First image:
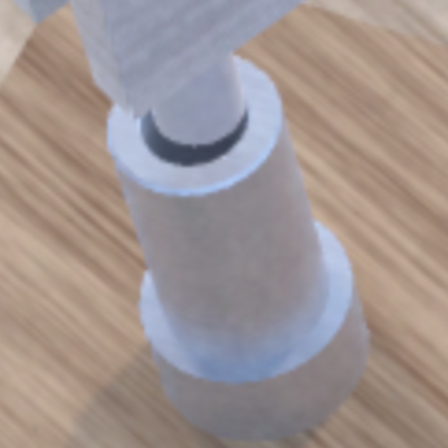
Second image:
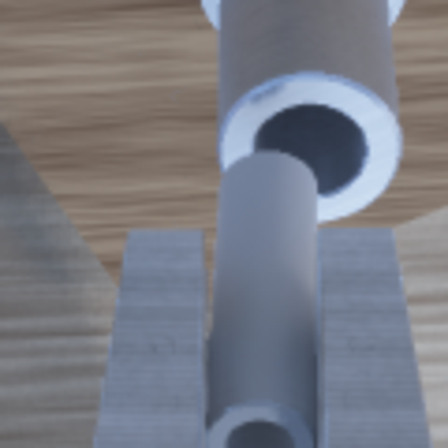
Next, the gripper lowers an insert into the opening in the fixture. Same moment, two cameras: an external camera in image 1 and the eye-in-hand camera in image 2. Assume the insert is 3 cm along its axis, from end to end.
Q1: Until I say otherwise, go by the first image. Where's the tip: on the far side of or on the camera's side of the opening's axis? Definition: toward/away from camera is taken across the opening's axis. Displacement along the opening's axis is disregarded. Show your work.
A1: The first image: tip at (199, 106), opening at (193, 120)
The second image: tip at (268, 191), opening at (309, 152)
Let g be the gap along the axis, d the offset away from the first image's camera, and s the offset to the right in the first image
s ≈ 0.8 mm
In the first image it looks 1.0 mm out along the axis: 0.6 g + 0.8 d = 1.0
In the second image it looks -3.4 mm across the axis (right is positive): 0.9 d - 0.43 s = -3.4
Solving: g = 6.2 mm, d = -3.4 mm
=> camera's side
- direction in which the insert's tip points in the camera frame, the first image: [0.03, 0.52, 0.85]
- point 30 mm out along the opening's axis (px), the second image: (318, 396)
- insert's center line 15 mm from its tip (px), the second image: (264, 311)
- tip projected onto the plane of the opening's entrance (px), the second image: (268, 146)
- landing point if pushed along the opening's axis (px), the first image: (211, 147)
